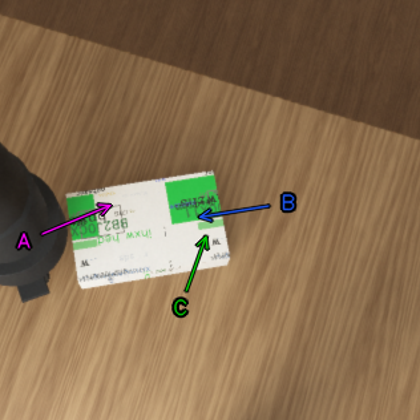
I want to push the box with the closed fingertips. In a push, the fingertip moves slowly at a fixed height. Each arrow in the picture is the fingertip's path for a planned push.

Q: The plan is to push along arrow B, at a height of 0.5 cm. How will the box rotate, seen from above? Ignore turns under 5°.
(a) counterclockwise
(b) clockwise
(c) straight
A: c
